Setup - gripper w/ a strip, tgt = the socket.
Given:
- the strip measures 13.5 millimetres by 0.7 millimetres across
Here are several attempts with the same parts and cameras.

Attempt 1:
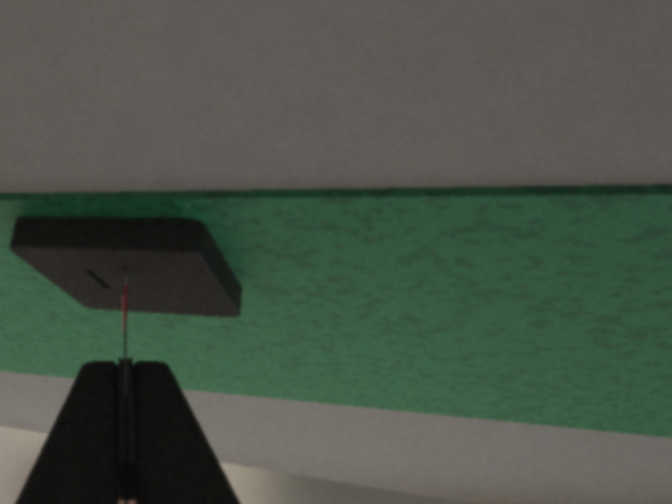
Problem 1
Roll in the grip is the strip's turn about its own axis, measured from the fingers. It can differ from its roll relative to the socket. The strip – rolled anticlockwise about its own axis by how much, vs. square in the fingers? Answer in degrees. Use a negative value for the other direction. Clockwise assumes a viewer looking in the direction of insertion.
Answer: 0.0

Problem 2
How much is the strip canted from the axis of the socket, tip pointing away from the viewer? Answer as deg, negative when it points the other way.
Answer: 3.4

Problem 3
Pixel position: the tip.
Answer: (124, 276)

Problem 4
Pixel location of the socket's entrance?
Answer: (97, 279)

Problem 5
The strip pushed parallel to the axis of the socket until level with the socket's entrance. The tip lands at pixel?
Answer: (125, 271)

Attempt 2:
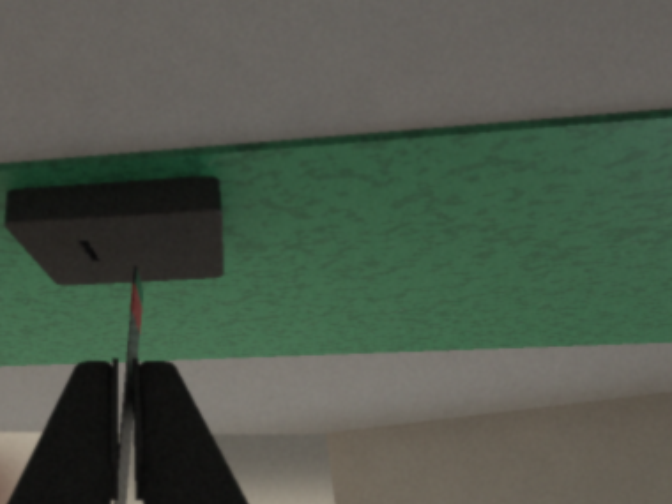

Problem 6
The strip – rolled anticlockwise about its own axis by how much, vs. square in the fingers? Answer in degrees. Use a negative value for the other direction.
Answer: 7.8

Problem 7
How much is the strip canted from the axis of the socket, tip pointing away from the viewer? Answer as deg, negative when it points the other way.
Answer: 8.8

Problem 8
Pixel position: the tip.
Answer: (138, 279)

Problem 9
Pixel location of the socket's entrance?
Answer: (89, 251)

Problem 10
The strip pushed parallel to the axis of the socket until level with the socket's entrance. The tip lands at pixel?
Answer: (138, 257)

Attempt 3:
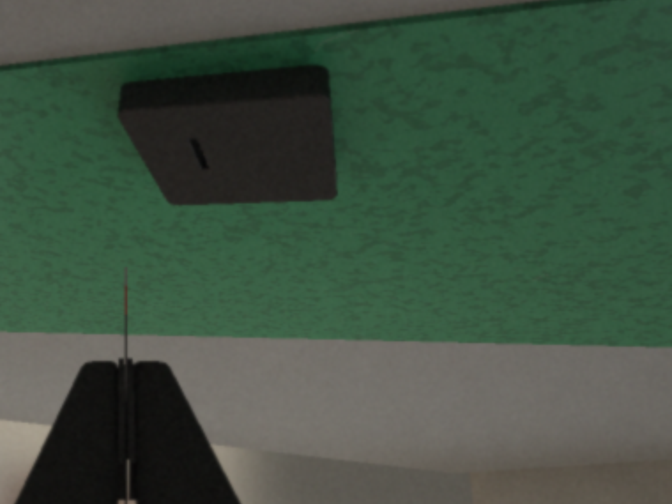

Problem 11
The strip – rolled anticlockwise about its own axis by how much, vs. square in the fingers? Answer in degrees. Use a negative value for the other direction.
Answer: 0.4

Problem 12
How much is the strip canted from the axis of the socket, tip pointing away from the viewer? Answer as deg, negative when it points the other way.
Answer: -3.2

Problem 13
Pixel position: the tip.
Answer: (125, 274)

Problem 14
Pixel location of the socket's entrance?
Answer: (199, 155)

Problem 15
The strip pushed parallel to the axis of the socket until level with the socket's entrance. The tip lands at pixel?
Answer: (136, 162)

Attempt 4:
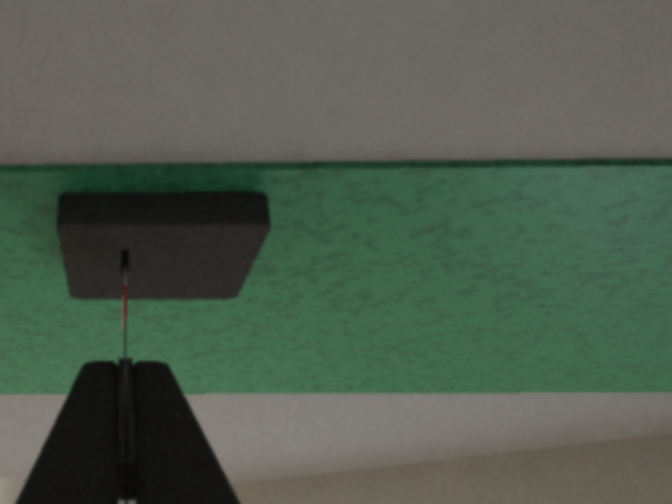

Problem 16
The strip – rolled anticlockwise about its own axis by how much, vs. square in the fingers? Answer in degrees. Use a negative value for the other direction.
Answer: 0.0

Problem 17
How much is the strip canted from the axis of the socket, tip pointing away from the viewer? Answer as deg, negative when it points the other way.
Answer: 0.0

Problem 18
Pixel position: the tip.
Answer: (124, 276)

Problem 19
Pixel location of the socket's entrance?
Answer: (124, 262)

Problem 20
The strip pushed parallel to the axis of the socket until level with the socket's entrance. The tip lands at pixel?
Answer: (124, 262)

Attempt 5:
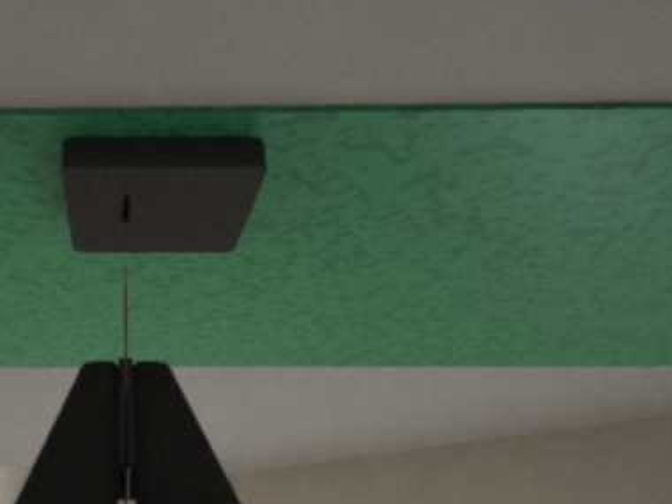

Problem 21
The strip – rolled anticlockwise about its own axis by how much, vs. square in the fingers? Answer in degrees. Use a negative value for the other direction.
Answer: 0.0

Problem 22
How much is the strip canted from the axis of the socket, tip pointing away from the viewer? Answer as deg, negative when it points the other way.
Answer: 0.0

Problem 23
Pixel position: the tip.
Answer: (125, 276)

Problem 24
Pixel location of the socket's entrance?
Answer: (126, 209)

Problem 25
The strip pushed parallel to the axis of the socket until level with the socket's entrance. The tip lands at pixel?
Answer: (125, 209)

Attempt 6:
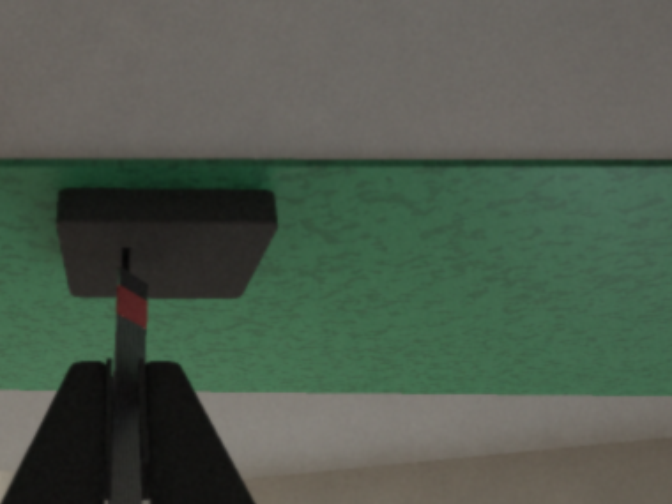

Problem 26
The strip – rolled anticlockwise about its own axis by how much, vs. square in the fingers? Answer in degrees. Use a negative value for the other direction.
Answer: 27.5

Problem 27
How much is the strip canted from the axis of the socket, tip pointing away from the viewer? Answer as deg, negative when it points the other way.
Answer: -1.5

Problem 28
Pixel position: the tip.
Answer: (133, 275)

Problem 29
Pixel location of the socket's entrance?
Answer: (126, 260)

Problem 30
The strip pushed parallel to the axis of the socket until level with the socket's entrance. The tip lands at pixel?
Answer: (133, 266)

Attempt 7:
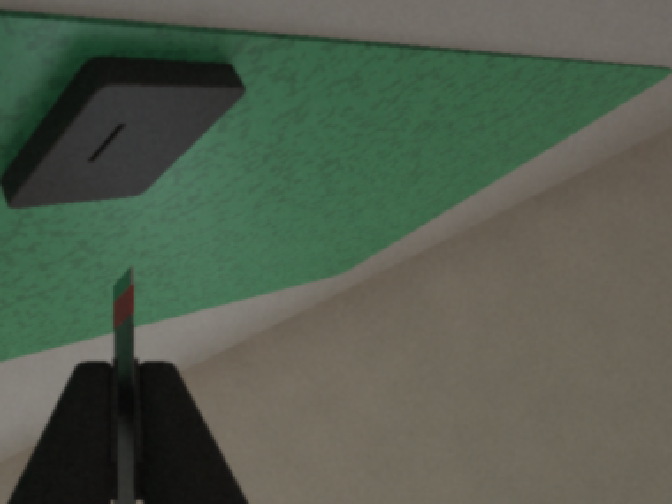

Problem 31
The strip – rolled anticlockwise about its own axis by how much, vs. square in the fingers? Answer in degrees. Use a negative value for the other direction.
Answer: -16.3

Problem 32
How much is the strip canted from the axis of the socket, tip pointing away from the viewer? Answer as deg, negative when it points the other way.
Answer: 6.2

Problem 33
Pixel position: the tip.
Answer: (123, 276)

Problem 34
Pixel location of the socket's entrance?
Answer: (106, 143)

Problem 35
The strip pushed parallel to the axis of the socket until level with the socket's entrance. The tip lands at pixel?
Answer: (80, 172)

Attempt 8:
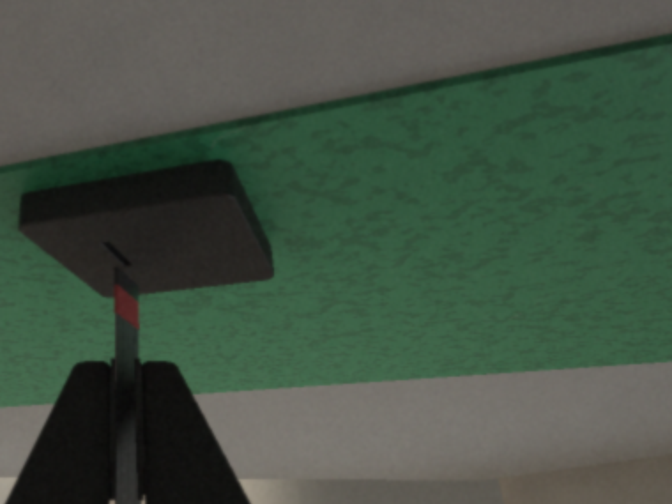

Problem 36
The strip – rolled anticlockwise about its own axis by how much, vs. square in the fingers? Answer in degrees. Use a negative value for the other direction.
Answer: 20.7

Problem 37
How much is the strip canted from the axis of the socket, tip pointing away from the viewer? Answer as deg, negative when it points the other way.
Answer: 0.0

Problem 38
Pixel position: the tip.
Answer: (126, 276)

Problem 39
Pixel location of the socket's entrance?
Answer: (117, 255)

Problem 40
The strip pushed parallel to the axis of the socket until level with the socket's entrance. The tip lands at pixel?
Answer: (126, 267)
